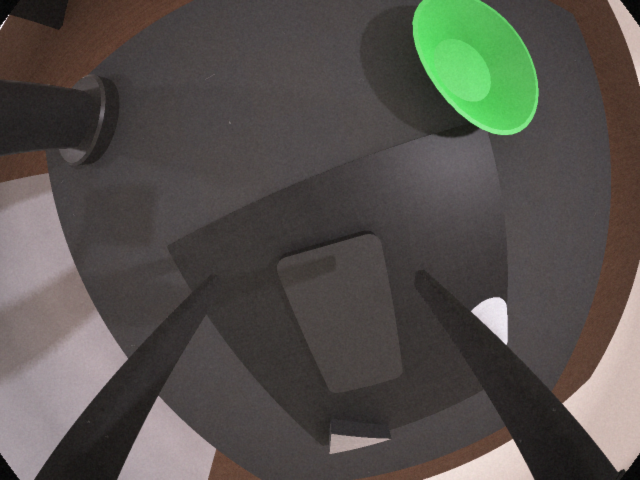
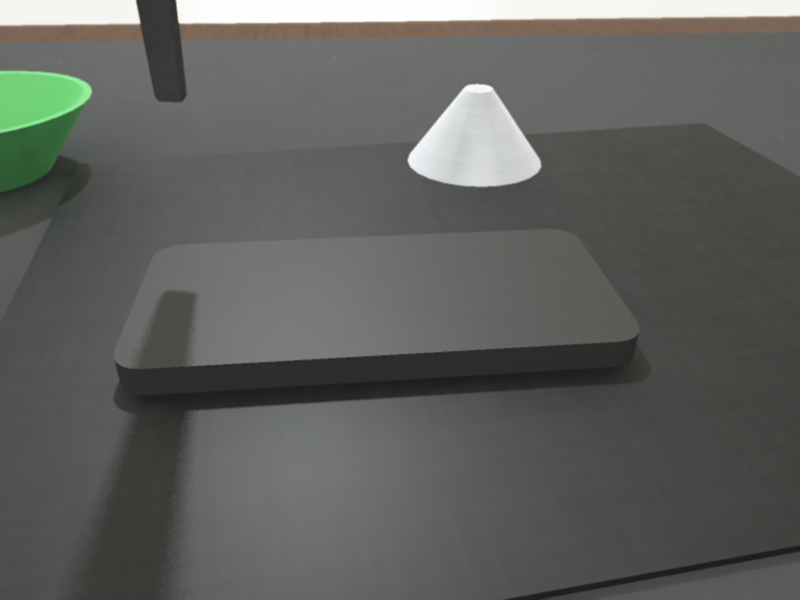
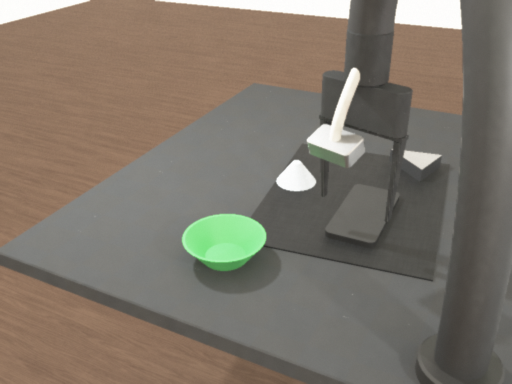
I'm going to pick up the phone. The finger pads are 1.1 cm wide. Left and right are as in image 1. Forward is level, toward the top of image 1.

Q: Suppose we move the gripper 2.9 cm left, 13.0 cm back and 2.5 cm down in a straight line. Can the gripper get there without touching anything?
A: Yes.
